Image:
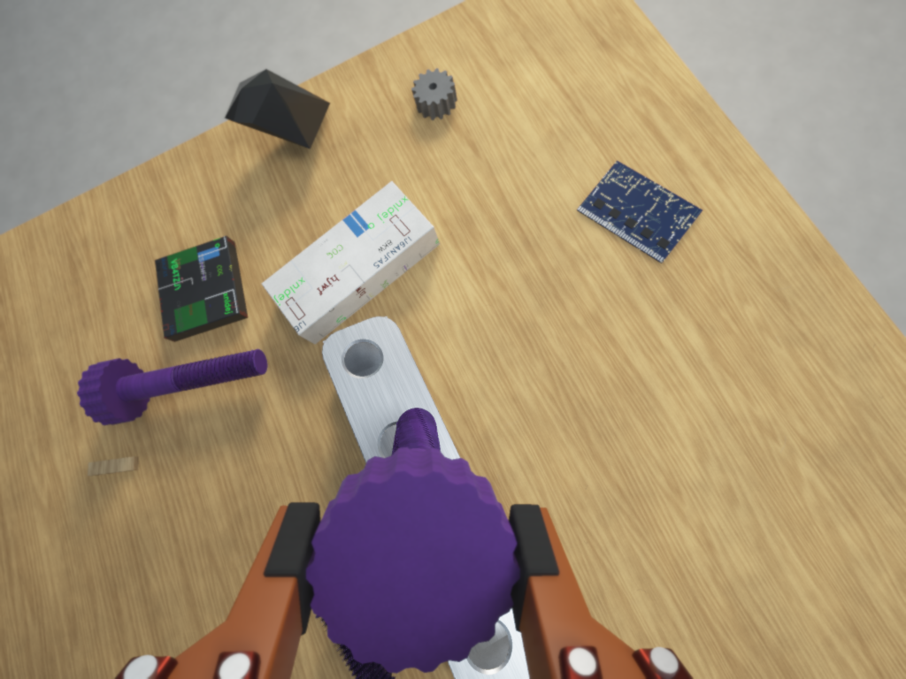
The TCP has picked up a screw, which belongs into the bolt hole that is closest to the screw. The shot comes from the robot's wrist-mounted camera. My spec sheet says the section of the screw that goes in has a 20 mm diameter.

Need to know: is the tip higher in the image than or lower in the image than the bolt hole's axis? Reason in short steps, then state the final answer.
Tip at (416,426), bolt hole at (399,443)
Gap along the axis ≈ 28.8 mm
Pushed straight in, it lands at (415,436)
Its miss has a component of 7.1 px up in the image
Scale that way ≈ 1.87 px/mm
Offset = 7.1 / 1.87 = 3.8 mm
Answer: Higher
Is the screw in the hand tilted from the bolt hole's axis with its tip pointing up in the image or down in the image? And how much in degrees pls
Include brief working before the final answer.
Tip at (416,426)
50 mm back along its center line: (416,461)
If it were straight, that would be at (419,404)
The difference has a component of 55.7 px down in the image
At about 2.62 px/mm, that's 55.7 / 2.62 = 21.3 mm
Its rear end leans asin(21.3 / 50) = 25° that way, so its tip points up in the image
Answer: 25° up
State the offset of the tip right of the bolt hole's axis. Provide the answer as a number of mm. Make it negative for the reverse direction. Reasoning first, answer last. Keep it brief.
Tip at (416,426), bolt hole at (399,443)
Gap along the axis ≈ 28.8 mm
Pushed straight in, it lands at (415,436)
Its miss has a component of 15.7 px right
Scale that way ≈ 1.86 px/mm
Offset = 15.7 / 1.86 = 8.4 mm
Answer: +8.4
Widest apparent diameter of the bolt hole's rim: 39 px
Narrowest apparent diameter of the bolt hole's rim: 38 px
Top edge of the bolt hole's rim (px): (400,423)
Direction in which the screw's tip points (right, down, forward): [-0.07, -0.08, 0.99]
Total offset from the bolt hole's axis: 9.3 mm
